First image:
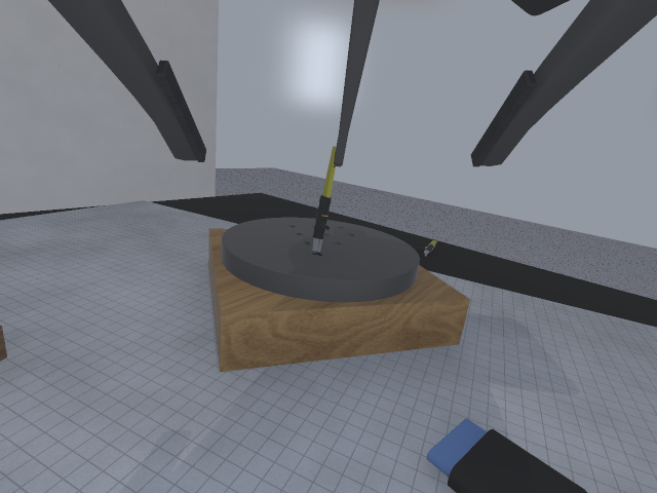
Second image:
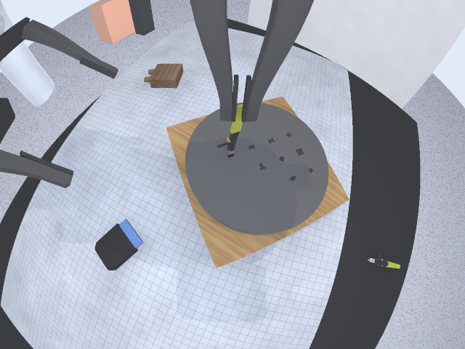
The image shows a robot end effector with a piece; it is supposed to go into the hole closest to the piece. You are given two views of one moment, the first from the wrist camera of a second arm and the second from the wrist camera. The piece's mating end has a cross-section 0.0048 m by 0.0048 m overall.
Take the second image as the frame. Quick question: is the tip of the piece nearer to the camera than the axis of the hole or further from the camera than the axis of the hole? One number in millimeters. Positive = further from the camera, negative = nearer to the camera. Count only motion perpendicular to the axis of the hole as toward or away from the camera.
1.0
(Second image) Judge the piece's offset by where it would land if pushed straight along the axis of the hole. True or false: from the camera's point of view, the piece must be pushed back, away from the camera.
False
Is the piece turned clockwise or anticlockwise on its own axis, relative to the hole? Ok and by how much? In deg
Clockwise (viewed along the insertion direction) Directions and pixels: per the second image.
Can't tell exactly from this view: probably between 18 degrees clockwise and 25 degrees anticlockwise. I'd look again from closer, or from another side.
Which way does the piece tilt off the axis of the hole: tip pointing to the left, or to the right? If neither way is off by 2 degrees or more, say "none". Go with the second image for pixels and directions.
Left
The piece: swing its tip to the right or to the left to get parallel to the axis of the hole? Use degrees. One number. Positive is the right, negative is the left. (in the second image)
3
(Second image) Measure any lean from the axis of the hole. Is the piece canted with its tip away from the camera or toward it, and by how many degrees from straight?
Tip away from the camera, 4°
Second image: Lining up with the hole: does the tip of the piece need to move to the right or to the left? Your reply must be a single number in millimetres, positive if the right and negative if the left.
0.5
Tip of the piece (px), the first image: (315, 250)
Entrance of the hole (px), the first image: (316, 253)
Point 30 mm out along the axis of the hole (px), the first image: (321, 207)
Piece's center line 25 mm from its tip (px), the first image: (323, 212)
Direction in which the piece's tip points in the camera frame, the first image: [-0.19, 0.95, 0.25]
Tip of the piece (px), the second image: (229, 151)
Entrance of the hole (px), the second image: (230, 154)
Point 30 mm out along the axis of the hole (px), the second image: (232, 134)
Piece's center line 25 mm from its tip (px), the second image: (233, 137)
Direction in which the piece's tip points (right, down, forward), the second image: [-0.12, 0.37, 0.92]
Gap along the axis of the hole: 2.2 mm
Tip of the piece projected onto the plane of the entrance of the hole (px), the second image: (229, 153)
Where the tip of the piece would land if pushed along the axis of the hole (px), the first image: (315, 253)
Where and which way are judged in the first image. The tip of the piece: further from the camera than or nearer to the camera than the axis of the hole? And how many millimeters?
0.4 mm nearer
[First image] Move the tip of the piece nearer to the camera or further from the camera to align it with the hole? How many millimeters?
0.4 mm further
